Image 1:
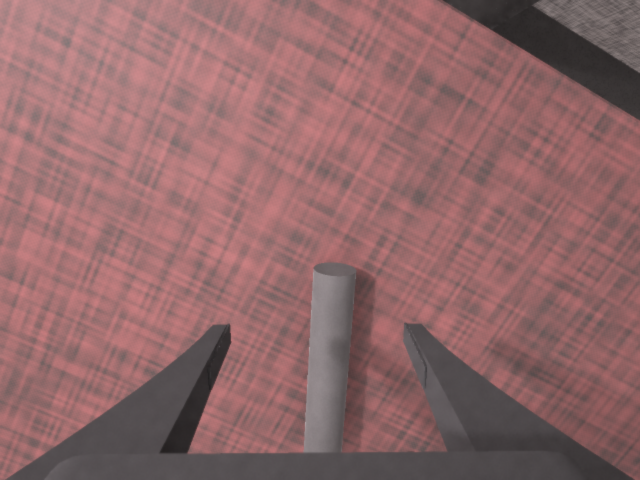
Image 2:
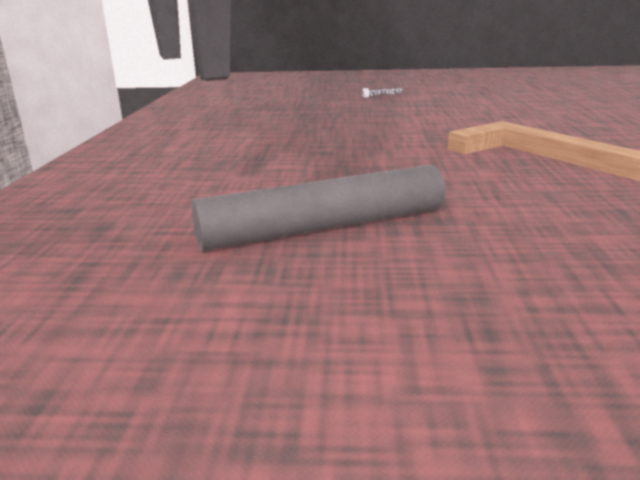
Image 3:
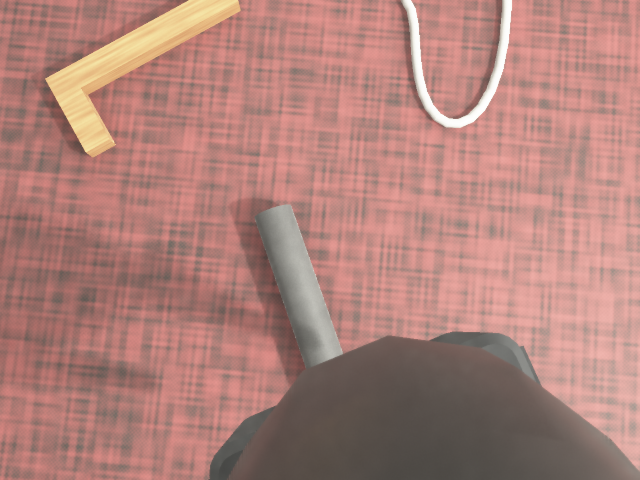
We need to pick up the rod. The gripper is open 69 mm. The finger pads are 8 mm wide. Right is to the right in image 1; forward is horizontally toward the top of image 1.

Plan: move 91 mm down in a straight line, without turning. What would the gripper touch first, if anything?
The table
